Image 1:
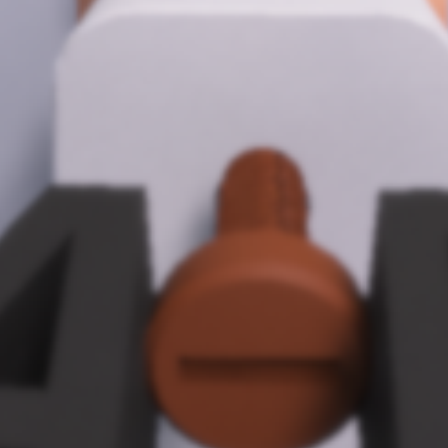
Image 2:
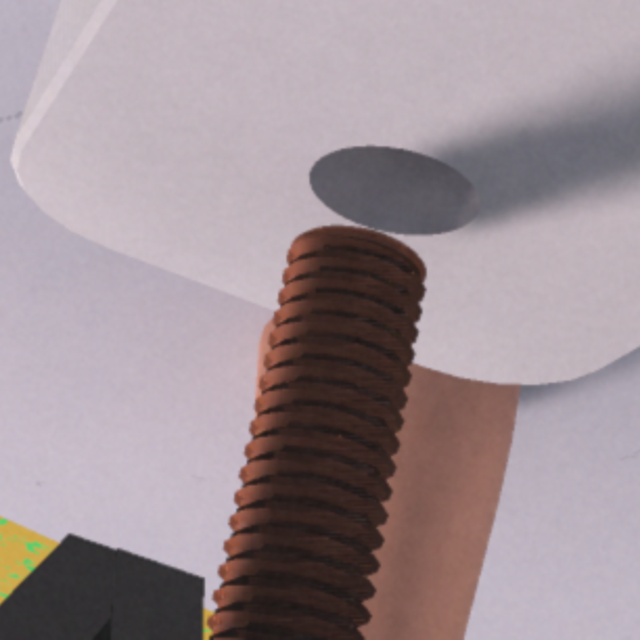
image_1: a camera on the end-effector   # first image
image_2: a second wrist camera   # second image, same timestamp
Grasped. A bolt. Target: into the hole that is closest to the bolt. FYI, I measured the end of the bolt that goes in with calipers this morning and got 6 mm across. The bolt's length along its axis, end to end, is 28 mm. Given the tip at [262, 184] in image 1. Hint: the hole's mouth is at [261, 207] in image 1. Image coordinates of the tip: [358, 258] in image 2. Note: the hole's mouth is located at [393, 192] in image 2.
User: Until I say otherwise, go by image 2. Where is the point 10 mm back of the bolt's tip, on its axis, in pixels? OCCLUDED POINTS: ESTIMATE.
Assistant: [314, 486]
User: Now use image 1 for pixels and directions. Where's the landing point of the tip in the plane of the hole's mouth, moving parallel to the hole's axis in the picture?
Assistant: [262, 174]
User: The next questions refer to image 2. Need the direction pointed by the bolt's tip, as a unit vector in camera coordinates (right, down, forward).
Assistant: [0.22, -0.80, 0.55]
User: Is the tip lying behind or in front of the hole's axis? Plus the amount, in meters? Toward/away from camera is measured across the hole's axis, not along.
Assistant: 0.0023 m behind
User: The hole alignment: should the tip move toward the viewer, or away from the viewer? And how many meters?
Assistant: 0.0023 m toward
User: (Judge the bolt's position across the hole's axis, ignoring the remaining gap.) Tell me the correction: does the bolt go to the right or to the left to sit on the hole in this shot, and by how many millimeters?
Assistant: To the right, 0.9 millimeters
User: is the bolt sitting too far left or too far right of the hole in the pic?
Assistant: too far left
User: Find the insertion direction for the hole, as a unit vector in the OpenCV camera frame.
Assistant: [0.22, -0.80, 0.55]
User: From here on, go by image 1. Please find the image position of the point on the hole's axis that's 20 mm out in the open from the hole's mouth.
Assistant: [259, 329]
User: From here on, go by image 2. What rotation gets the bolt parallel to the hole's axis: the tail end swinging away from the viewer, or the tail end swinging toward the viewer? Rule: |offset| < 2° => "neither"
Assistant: neither
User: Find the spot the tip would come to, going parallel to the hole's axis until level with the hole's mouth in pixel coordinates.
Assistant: [367, 214]
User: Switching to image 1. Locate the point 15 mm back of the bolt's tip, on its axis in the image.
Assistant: [261, 269]
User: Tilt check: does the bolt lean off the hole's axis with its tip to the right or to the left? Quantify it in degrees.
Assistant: 0°
